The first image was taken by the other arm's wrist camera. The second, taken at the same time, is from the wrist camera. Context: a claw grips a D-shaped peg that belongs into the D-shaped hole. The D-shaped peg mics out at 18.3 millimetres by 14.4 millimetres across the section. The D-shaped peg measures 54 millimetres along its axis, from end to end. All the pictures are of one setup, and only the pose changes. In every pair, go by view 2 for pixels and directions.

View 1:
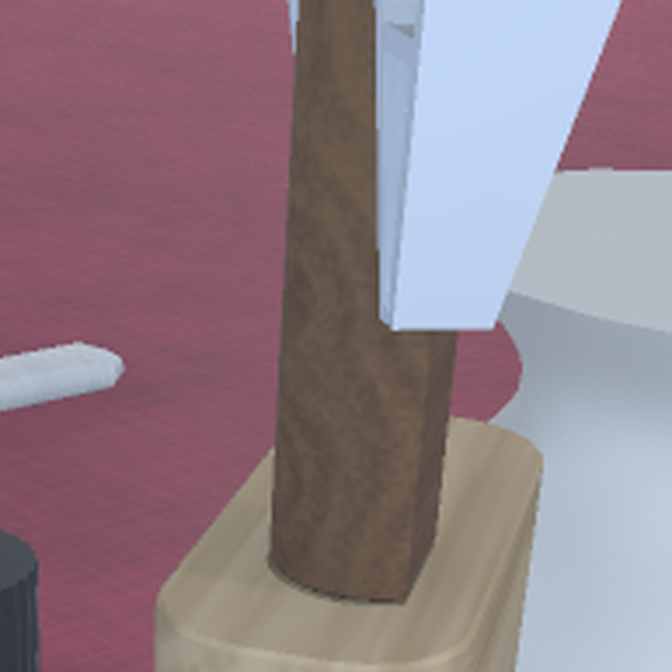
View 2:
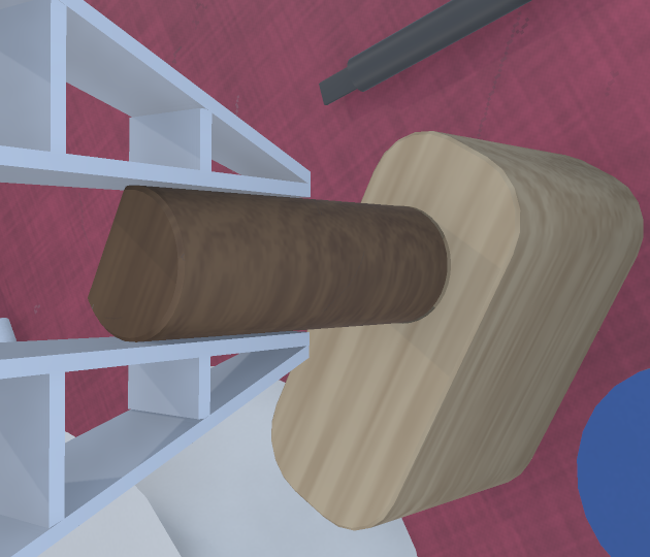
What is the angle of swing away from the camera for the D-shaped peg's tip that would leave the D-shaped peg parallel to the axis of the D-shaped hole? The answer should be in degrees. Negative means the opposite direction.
0
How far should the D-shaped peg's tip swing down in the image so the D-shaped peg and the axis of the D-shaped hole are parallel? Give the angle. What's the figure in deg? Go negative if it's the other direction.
0
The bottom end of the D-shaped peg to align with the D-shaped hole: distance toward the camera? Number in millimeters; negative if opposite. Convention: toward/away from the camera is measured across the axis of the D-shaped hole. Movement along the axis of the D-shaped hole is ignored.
0.1

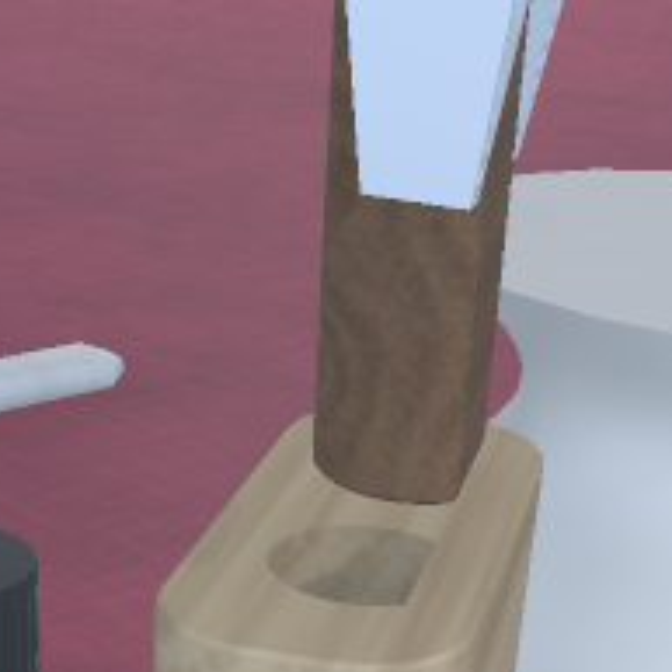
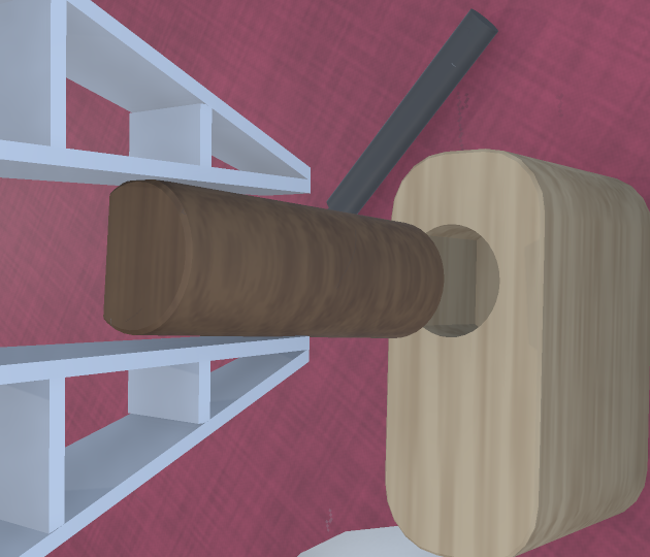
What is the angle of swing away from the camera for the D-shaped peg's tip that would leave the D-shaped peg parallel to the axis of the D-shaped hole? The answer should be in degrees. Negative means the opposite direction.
0
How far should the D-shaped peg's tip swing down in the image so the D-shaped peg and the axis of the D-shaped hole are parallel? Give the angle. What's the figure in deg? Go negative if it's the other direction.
-2
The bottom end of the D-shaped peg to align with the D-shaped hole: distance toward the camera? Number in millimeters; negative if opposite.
3.6
